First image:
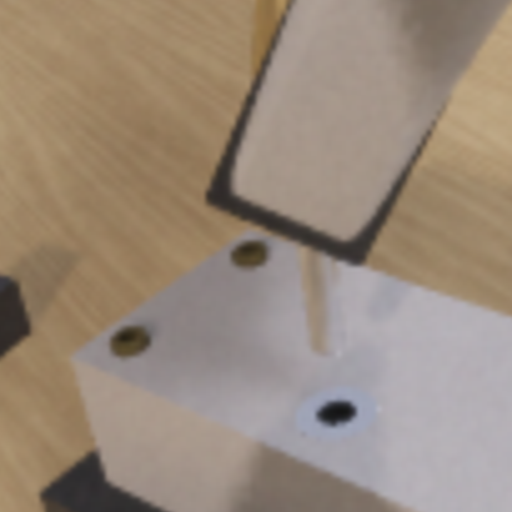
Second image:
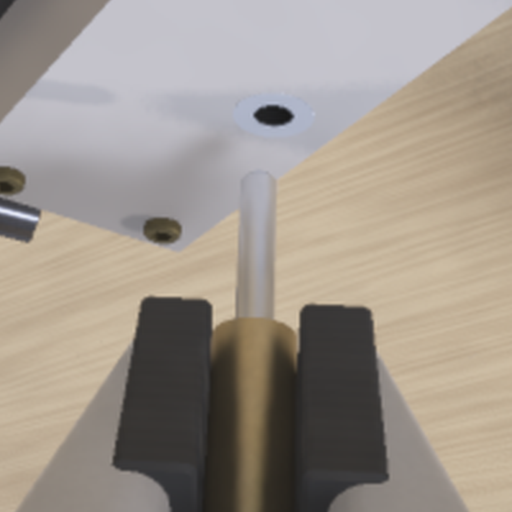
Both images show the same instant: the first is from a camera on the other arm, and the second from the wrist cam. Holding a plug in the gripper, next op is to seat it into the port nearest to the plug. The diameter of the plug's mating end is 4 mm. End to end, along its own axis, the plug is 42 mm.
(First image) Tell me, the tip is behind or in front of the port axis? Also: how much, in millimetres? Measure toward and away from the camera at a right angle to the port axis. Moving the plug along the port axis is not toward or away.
1 mm behind
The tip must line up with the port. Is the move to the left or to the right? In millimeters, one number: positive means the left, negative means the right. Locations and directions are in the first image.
0
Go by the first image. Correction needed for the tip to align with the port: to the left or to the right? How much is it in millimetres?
0 mm
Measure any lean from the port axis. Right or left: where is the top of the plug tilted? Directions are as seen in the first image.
right
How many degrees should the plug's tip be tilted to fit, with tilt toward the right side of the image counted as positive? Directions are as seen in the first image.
2°
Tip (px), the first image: [328, 348]
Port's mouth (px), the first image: [336, 413]
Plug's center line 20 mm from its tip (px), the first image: [309, 189]
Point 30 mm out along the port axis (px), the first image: [299, 177]
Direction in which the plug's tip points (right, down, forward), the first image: [0.01, 0.76, 0.65]
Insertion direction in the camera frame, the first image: [0.04, 0.76, 0.65]
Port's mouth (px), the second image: [273, 115]
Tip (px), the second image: [259, 177]
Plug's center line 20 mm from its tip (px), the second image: [253, 355]
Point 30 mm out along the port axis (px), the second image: [265, 379]
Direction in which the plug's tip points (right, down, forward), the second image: [0.04, -0.75, 0.66]
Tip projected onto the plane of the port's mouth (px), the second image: [261, 115]
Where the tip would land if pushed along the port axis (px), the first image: [337, 405]
